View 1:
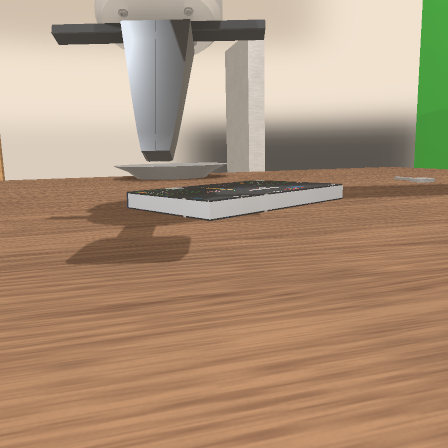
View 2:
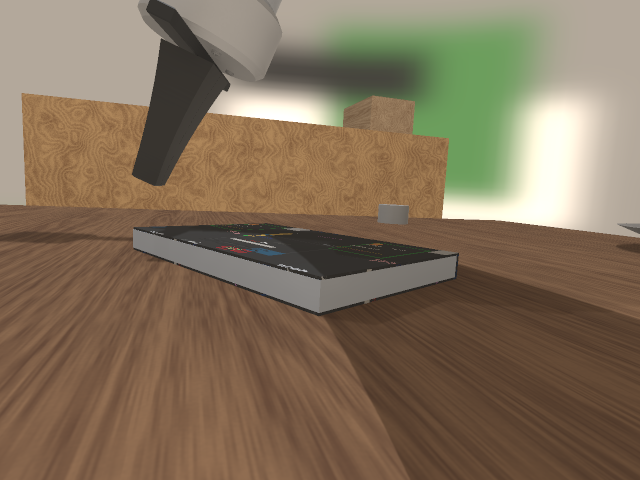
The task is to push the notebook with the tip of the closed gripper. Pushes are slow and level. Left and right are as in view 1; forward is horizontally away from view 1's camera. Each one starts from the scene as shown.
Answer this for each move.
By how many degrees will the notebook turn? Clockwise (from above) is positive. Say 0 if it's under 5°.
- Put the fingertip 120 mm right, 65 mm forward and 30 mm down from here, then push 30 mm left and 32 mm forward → -20
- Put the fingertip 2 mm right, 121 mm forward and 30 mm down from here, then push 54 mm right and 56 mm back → 0
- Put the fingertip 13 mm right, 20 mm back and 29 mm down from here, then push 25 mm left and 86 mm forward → 20
